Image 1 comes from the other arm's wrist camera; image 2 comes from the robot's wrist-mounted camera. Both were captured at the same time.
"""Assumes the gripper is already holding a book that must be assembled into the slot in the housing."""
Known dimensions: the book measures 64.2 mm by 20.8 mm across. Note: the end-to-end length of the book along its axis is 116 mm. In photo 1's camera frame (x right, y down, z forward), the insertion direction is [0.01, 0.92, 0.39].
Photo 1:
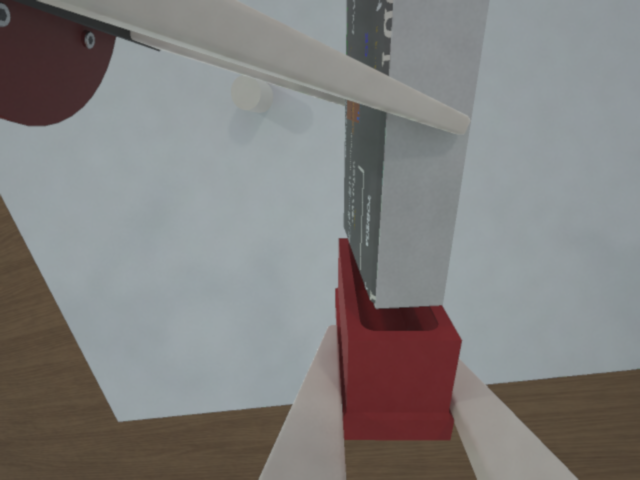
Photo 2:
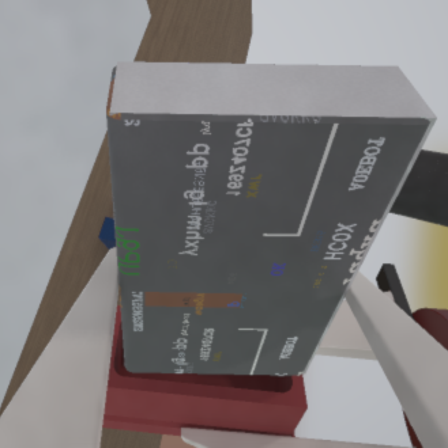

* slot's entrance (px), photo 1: (383, 275)
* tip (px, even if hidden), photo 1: (382, 256)
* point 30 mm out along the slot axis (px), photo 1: (388, 199)
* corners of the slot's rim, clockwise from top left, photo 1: (347, 241), (396, 240), (442, 330), (361, 331)
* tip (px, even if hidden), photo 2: (212, 345)
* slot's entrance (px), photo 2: (202, 352)
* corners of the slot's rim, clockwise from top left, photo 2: (121, 315), (285, 330), (294, 394), (111, 375)
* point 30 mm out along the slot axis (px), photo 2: (208, 312)
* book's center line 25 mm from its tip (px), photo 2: (219, 310)
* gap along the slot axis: 10 mm
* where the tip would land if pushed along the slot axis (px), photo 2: (210, 356)
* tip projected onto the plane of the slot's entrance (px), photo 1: (380, 279)
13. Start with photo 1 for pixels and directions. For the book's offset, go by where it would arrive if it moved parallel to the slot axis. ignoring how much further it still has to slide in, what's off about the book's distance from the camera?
it's too close
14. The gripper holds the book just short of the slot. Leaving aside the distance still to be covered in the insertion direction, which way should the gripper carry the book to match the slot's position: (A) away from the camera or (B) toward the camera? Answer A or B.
A
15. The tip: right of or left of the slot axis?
left
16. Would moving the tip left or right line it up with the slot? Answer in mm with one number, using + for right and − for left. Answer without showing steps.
1
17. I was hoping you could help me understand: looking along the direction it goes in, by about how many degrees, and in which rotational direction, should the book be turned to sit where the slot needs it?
4° clockwise
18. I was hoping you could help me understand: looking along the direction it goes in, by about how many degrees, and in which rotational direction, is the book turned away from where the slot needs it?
4° counterclockwise
